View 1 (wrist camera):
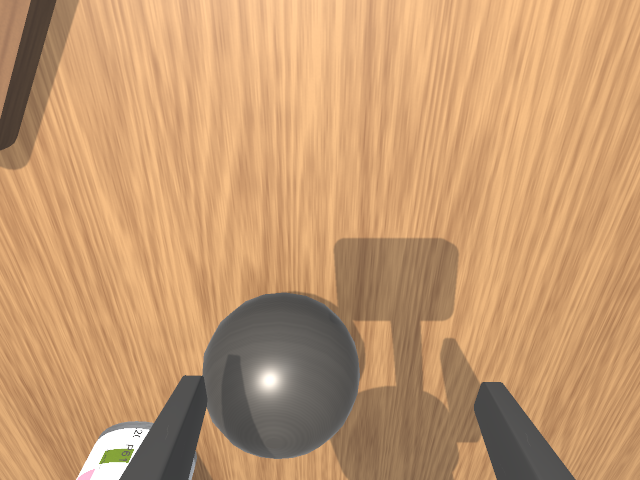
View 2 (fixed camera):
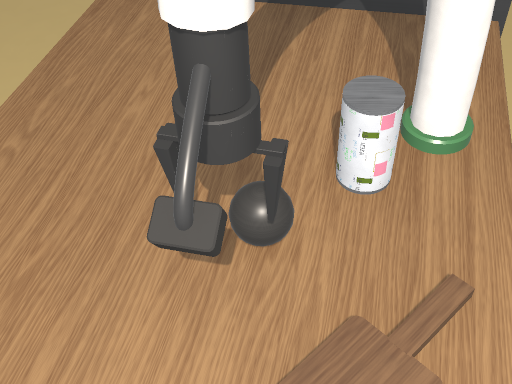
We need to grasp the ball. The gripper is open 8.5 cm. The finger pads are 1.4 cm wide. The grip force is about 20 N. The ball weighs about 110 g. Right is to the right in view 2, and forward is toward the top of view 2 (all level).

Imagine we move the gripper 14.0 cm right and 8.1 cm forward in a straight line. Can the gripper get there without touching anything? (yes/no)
yes
